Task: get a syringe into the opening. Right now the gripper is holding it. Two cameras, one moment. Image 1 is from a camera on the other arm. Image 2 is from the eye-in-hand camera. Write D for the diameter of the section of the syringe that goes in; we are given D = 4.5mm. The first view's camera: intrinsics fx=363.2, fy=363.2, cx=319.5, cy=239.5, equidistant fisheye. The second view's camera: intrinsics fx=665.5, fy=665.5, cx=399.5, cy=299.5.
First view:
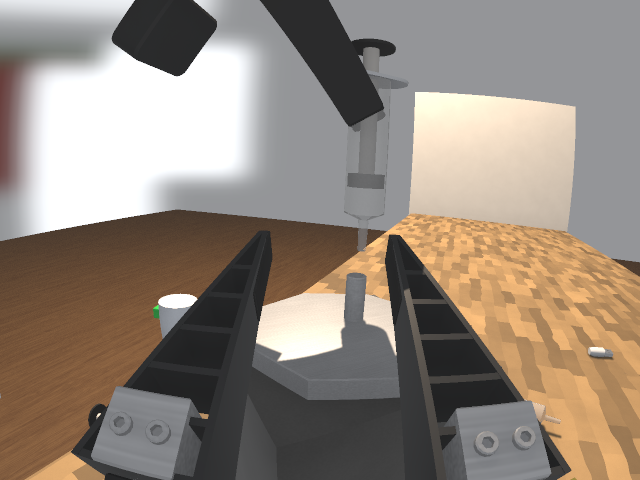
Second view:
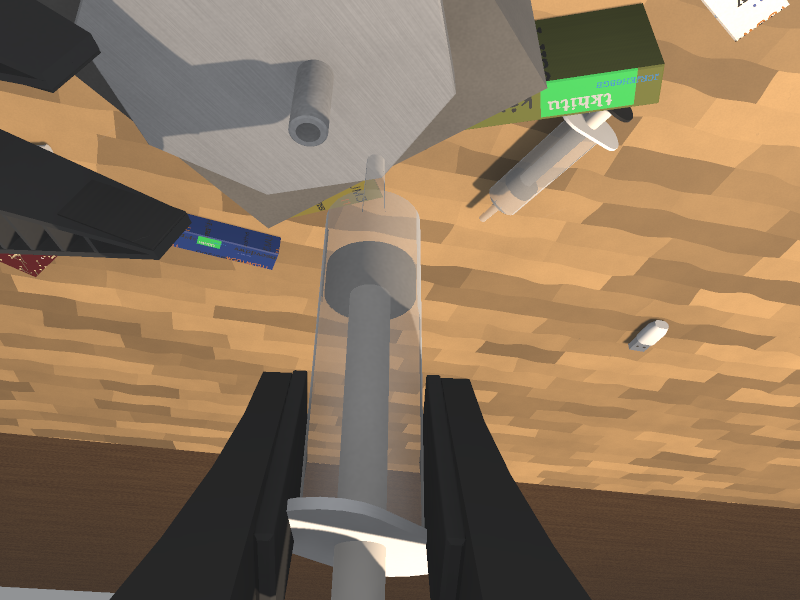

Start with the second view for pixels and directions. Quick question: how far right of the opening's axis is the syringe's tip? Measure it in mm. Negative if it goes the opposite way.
+14.6
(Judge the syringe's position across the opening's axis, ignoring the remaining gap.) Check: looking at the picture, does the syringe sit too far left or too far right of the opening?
Too far right
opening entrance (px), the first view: [356, 275]
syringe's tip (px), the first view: [361, 250]
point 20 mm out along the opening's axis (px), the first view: [359, 228]
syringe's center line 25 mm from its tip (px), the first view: [365, 195]
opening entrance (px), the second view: [308, 132]
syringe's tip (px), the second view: [375, 160]
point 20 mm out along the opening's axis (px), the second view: [299, 201]
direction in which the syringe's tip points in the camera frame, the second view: [0.01, -0.82, 0.58]
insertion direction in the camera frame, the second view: [0.01, -0.82, 0.58]
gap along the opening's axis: 7.4 mm
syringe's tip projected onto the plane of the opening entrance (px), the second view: [376, 136]
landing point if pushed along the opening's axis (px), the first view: [360, 266]
